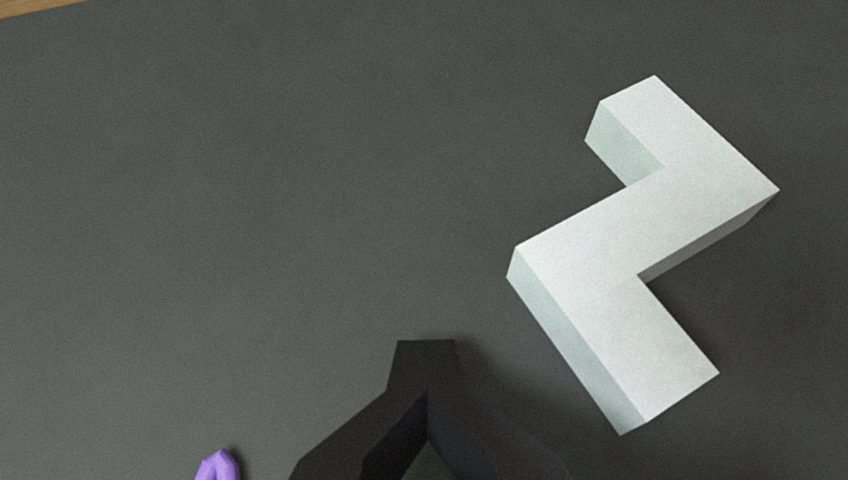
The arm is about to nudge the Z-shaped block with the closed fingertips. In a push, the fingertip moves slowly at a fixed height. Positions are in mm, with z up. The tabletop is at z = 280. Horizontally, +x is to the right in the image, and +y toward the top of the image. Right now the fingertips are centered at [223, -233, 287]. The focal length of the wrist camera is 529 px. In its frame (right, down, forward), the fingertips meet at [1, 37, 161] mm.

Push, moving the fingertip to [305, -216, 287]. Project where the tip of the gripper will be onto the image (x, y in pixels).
[682, 307]

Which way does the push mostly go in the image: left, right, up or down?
right

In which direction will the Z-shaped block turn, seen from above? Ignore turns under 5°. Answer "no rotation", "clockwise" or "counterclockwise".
counterclockwise

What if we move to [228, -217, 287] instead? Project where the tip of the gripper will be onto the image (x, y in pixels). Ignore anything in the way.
[442, 311]

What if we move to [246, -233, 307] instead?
[511, 343]

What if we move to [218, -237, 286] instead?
[409, 375]
